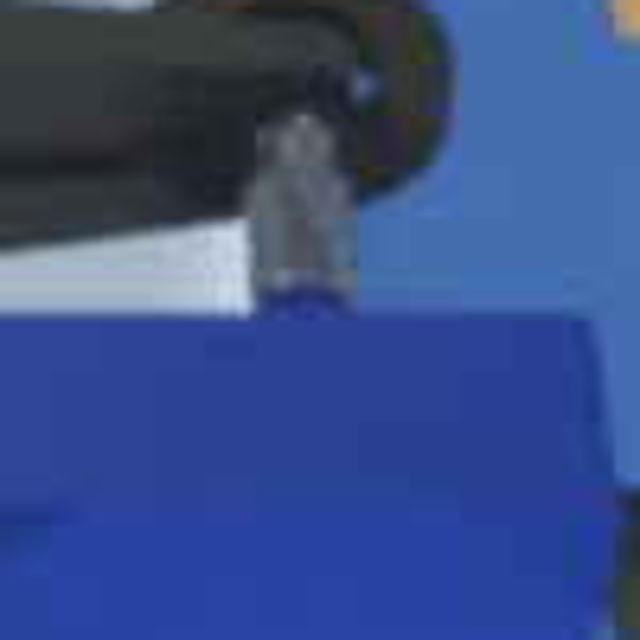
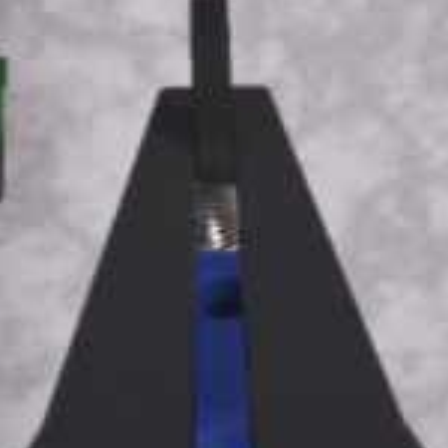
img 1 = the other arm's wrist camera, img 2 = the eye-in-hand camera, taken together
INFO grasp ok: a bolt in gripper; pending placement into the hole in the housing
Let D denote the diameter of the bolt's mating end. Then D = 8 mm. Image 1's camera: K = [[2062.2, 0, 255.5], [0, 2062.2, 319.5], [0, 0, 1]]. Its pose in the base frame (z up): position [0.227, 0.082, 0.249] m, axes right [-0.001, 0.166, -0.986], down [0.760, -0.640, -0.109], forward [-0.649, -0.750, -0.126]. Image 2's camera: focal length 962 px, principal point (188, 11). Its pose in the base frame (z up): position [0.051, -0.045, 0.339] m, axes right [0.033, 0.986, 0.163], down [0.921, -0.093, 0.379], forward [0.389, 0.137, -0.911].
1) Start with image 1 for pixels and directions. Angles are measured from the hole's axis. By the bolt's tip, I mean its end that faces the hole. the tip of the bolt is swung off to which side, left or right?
right

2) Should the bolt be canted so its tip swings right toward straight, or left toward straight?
Left

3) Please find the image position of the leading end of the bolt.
(305, 317)

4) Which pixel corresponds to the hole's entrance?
(277, 408)

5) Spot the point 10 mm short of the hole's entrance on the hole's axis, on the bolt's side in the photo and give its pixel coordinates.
(276, 295)

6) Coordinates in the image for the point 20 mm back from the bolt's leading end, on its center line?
(291, 121)

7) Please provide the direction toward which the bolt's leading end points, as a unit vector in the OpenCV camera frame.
[0.04, 0.75, -0.66]

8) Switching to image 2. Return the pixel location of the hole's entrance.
(225, 294)

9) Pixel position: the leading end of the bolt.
(220, 236)

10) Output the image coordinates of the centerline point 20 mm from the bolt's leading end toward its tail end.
(214, 115)

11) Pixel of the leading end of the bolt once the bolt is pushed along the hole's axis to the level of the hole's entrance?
(221, 285)

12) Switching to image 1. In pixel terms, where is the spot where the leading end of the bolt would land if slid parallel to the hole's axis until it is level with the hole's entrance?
(307, 413)

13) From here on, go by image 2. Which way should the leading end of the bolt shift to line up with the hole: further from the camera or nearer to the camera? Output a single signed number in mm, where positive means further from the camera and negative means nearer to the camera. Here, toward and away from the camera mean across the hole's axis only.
-2

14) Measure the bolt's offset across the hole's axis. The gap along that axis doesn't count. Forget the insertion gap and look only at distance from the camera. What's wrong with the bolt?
Too far from the camera.
